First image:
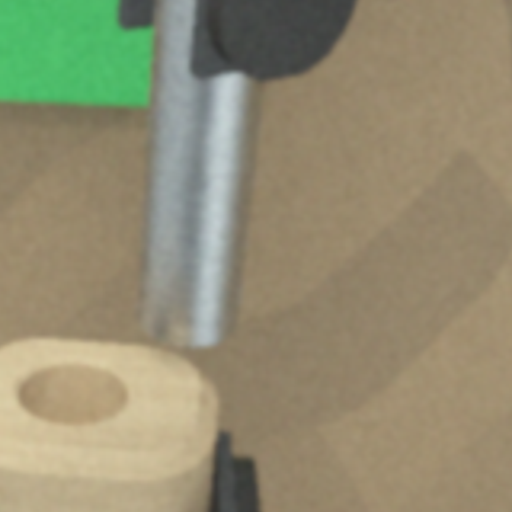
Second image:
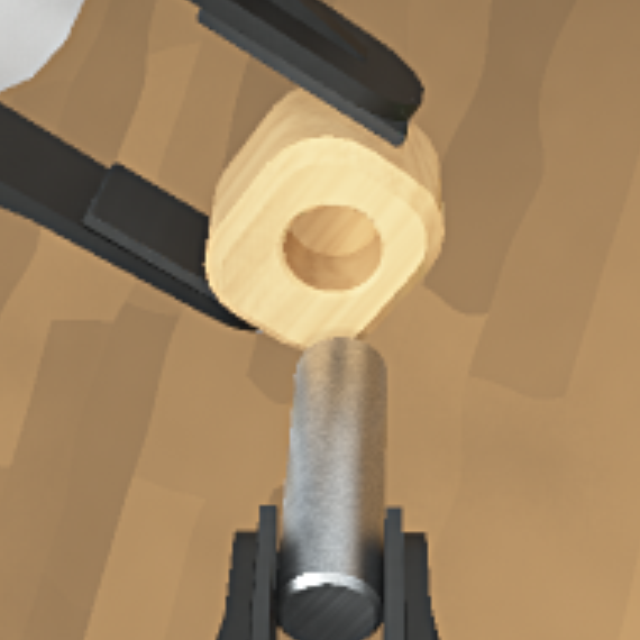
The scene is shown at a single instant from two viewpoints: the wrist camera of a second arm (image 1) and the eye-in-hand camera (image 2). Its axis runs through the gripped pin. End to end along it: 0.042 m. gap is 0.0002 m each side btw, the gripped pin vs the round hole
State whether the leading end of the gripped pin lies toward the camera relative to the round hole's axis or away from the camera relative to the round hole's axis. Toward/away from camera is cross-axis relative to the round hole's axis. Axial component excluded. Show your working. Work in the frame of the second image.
The second image: leading end at (342, 371), round hole at (332, 252)
The first image: leading end at (186, 323), round hole at (73, 389)
Let g be the gap along the axis, d the offset away from the second image's camera, and s the offset to the right in the second image
s ≈ 1.5 mm
In the second image it looks 14.2 mm out along the axis: 0.52 g + 0.85 d - 0.01 s = 14.2
In the first image it looks 7.4 mm out along the axis: 0.82 g + 0.27 d + 0.5 s = 7.4
Solving: g = 3.3 mm, d = 14.7 mm
Answer: Away

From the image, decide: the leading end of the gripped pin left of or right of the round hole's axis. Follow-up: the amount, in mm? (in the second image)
Right, 1.5 mm

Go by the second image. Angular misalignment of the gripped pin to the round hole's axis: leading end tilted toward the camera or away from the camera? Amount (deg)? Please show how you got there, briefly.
Leading end at (342, 371)
30 mm back along its center line: (332, 537)
If it were straight, that would be at (337, 537)
The difference has a component of 0.0 px toward the camera
At about 6.97 px/mm, that's 0.0 / 6.97 = 0.0 mm
Its tail end leans asin(0.0 / 30) = 0° that way
Answer: 0°

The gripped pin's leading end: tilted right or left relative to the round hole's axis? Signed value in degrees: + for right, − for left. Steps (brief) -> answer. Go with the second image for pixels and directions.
Leading end at (342, 371)
30 mm back along its center line: (332, 537)
If it were straight, that would be at (337, 537)
The difference has a component of 5.3 px left
At about 9.39 px/mm, that's 5.3 / 9.39 = 0.6 mm
Its tail end leans asin(0.6 / 30) = 1° that way, so its leading end points right
Answer: 1
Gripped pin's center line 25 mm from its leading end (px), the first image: (205, 108)
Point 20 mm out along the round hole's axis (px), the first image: (76, 219)
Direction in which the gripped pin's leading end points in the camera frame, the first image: [-0.04, 0.78, 0.62]
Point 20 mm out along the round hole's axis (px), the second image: (329, 351)
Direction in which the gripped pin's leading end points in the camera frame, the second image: [0.02, -0.67, 0.74]
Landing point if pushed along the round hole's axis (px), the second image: (342, 356)
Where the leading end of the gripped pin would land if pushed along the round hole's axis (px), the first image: (185, 348)

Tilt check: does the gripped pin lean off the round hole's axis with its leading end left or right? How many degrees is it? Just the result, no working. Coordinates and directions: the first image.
Left, 1°
